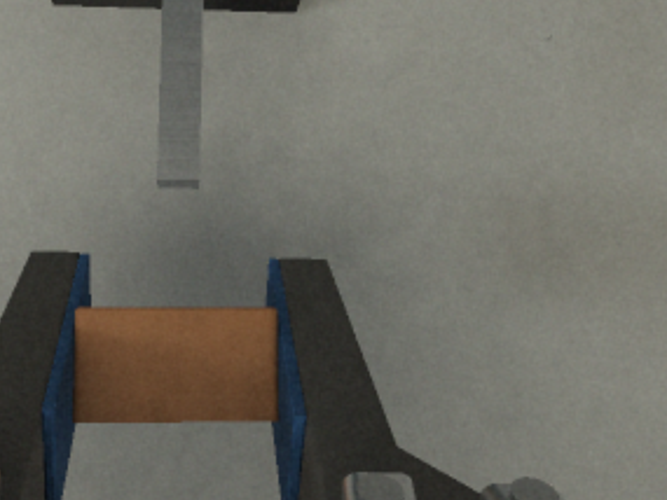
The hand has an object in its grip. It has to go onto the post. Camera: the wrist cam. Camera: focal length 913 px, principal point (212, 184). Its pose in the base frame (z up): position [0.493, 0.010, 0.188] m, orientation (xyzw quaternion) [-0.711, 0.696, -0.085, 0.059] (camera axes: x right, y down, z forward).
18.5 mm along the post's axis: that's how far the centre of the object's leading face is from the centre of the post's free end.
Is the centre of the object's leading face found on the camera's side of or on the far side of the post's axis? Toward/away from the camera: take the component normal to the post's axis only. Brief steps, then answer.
Leading end at (176, 313), post at (178, 184)
Gap along the axis ≈ 18.5 mm
Pushed straight on, it lands at (179, 188)
Its miss has a component of 4.2 px away from the camera
Scale that way ≈ 1.36 px/mm
Offset = 4.2 / 1.36 = 3.1 mm
So: far side

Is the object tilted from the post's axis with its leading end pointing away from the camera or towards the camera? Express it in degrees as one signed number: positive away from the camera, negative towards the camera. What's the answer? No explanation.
0

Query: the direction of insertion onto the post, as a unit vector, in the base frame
[1.00, 0.00, 0.00]

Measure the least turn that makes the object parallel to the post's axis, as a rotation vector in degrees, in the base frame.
[0, 0, -1]
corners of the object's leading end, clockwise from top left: (74, 307), (278, 307), (260, 318), (92, 319)
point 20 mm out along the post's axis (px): (174, 323)
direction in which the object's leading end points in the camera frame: [0.00, -0.98, 0.20]
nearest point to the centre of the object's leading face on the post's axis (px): (174, 312)
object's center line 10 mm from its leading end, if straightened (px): (174, 384)
